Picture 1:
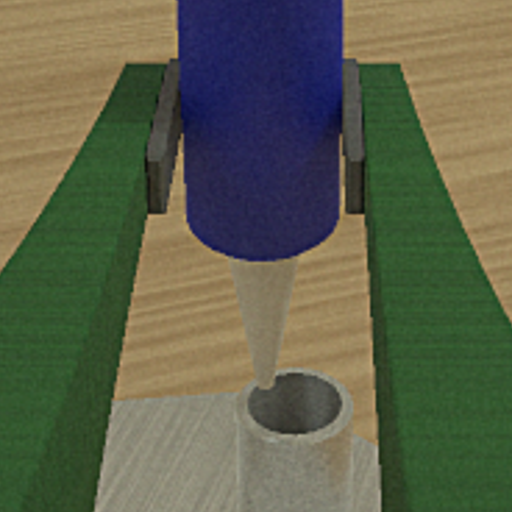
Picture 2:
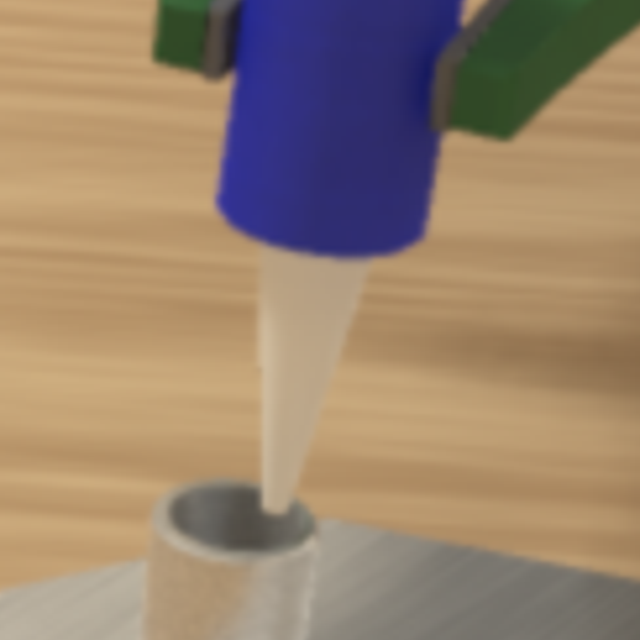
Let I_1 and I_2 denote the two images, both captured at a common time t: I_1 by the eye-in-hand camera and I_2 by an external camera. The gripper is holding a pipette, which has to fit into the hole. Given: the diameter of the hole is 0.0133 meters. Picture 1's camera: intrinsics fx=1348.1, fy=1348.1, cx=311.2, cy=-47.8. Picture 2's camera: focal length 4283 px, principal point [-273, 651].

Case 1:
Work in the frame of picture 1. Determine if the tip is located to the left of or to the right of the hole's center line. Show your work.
Tip at [265, 383], hole at [294, 402]
Gap along the axis ≈ 2.5 mm
Pushed straight in, it lands at [265, 398]
Its miss has a component of 29.0 px to the left
Scale that way ≈ 7.13 px/mm
Offset = 29.0 / 7.13 = 4.1 mm
So: Left
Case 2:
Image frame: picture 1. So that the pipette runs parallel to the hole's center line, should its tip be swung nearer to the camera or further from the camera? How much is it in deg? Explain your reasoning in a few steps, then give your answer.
Tip at [265, 383]
50 mm back along its center line: [261, 81]
If it were straight, that would be at [260, 57]
The difference has a component of 21.1 px nearer to the camera
At about 3.36 px/mm, that's 21.1 / 3.36 = 6.3 mm
Its tail end leans asin(6.3 / 50) = 7° that way, so its tip points further from the camera
So: Nearer, 7°
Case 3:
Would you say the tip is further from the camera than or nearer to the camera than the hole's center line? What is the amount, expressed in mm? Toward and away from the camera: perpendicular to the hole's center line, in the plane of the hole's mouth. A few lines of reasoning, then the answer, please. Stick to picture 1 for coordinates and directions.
Picture 1: tip at [265, 383], hole at [294, 402]
Picture 2: tip at [275, 509], hole at [235, 517]
Let g be the gap along the axis, d the offset away from picture 1's camera, and s the offset to the right in picture 1
s ≈ -4.1 mm
In picture 1 it looks 2.6 mm out along the axis: 0.78 g + 0.62 d + 0.01 s = 2.6
In picture 2 it looks 1.2 mm out along the axis: 0.87 g - 0.47 d + 0.12 s = 1.2
Solving: g = 2.5 mm, d = 1.1 mm
So: Further, 1.1 mm
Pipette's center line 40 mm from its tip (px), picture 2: [336, 117]
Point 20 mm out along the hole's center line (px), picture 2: [257, 336]
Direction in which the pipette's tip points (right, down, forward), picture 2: [-0.09, 0.90, 0.42]
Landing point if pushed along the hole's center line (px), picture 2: [272, 532]
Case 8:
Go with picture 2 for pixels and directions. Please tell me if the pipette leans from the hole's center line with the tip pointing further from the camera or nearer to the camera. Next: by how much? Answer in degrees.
Nearer, 7°
